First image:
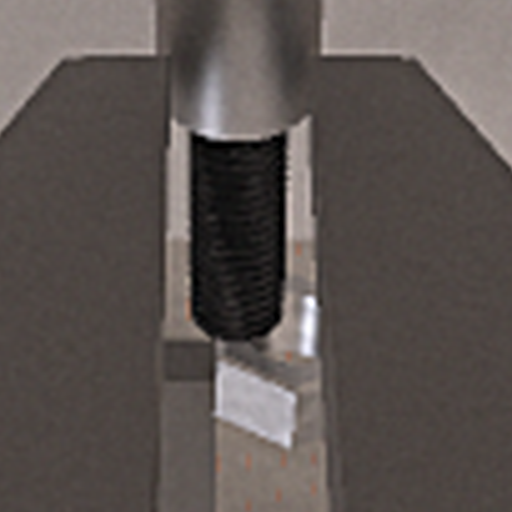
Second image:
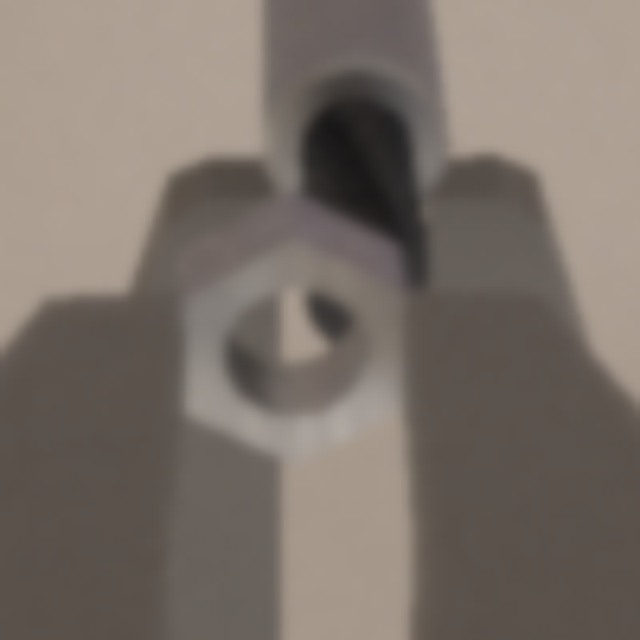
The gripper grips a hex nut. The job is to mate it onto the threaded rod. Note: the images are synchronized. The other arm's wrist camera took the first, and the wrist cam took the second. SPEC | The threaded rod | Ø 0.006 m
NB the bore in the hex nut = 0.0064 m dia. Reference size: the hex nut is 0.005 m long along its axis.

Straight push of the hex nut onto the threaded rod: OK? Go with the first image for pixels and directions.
Not yet. Tilt the hex nut's back end 3° right, pivoting on its leading end. Shift the hex nut 4 mm left and 2 mm closer to the camera. Then push it straight on.
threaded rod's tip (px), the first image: (237, 311)
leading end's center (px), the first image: (294, 328)
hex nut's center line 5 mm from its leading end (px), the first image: (289, 384)
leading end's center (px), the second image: (288, 299)
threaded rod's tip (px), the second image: (367, 300)
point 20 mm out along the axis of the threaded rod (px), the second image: (382, 515)
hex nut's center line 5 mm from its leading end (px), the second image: (295, 353)
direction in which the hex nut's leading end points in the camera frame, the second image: [-0.05, -0.47, 0.88]
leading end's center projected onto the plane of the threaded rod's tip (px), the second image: (288, 271)
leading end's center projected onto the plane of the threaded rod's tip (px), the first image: (294, 294)
